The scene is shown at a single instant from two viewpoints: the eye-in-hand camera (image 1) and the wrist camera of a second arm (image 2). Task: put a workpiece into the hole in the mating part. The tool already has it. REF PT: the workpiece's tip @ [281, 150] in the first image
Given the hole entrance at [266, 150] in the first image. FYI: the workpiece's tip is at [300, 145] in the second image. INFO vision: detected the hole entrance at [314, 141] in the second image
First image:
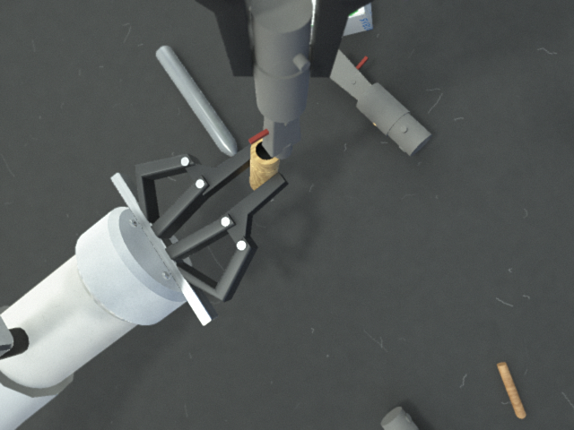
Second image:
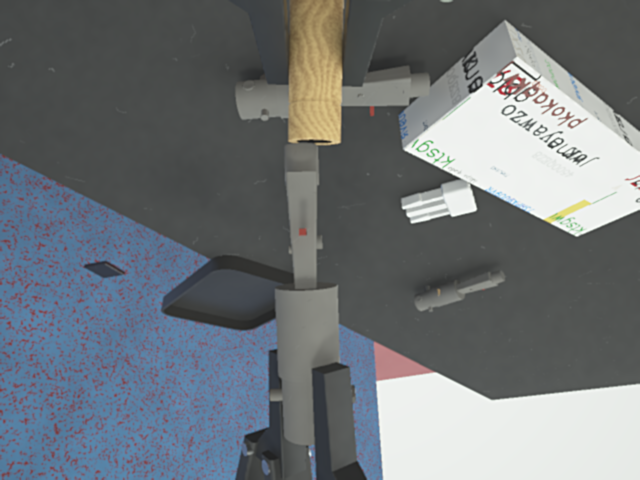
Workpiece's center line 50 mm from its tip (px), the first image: [281, 87]
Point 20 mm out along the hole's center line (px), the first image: [268, 129]
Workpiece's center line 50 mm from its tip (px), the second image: [307, 313]
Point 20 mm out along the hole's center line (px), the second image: [313, 212]
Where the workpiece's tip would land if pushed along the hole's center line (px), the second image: [300, 143]
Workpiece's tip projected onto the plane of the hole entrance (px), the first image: [281, 150]

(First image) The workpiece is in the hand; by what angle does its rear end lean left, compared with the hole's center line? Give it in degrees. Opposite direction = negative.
5

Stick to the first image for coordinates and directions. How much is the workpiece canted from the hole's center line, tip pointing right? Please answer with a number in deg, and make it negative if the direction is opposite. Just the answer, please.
5

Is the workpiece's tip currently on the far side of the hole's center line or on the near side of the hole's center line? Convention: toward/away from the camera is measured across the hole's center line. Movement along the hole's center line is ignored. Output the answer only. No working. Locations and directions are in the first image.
Far side

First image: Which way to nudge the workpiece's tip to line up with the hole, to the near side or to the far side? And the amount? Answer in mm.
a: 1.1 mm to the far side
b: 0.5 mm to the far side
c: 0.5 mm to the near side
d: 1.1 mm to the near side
d

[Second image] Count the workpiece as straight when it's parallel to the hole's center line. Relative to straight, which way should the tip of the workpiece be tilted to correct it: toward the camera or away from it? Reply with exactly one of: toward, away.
toward

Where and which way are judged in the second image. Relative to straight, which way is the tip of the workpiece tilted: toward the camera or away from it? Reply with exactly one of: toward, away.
away
